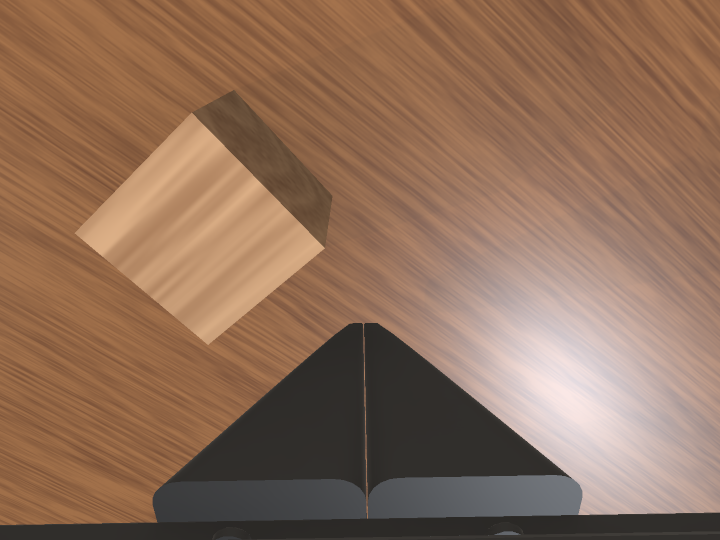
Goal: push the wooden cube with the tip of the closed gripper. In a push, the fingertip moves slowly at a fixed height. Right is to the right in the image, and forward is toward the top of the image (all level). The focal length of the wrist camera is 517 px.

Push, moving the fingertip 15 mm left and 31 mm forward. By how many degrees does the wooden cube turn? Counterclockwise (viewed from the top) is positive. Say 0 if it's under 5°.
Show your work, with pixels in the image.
The push goes from (363, 337) to (294, 217).
In the image, it goes mostly up.
The center of mass is at (221, 211). Projected to the push's height, it's at (228, 202).
The push's line passes right of the center of mass.
Pushing up, right of the center of mass, turns it counterclockwise.
Answer: 21

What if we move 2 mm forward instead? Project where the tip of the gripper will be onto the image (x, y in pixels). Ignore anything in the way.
(363, 329)
